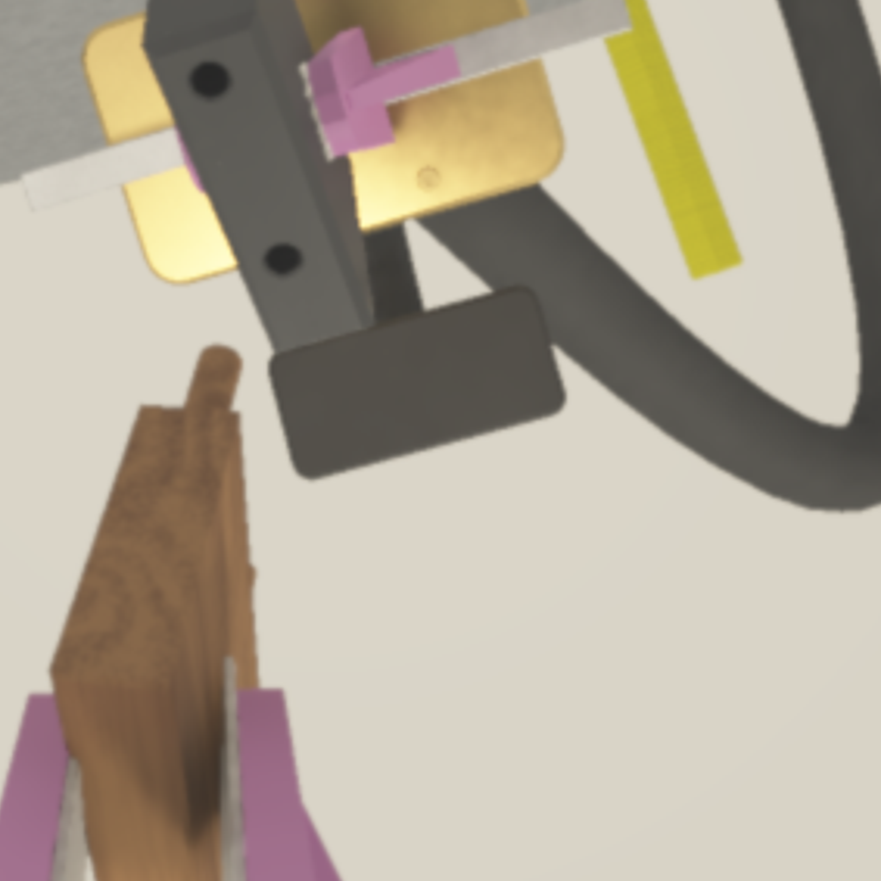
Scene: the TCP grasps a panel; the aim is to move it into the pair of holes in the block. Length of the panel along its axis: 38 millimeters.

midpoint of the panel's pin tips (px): (230, 468)
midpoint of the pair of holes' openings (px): (248, 175)
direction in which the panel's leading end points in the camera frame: [0.13, -0.58, 0.80]
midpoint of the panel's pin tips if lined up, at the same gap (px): (250, 454)
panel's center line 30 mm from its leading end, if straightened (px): (228, 737)
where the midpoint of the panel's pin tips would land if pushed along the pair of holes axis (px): (233, 187)
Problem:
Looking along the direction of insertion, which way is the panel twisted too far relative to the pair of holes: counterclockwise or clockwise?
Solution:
clockwise
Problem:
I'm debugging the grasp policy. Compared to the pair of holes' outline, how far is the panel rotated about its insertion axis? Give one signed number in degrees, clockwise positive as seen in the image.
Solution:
16.9°
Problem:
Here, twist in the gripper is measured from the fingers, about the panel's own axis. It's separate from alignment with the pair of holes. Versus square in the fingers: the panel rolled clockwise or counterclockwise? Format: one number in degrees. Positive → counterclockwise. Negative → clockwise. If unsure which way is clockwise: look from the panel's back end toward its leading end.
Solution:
+5.2
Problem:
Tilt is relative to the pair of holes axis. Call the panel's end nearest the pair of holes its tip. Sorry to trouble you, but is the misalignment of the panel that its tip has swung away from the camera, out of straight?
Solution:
No
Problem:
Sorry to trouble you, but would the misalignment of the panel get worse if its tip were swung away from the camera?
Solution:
No
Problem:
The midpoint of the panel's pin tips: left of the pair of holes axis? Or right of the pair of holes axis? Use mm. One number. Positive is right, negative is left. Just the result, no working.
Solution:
-1.9
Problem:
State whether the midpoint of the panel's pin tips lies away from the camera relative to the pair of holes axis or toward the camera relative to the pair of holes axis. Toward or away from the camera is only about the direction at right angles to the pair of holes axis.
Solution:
away
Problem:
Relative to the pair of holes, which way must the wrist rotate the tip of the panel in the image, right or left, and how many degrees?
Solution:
Left, 10.0 degrees
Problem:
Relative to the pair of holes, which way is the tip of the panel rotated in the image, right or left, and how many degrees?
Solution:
Right, 10.0 degrees
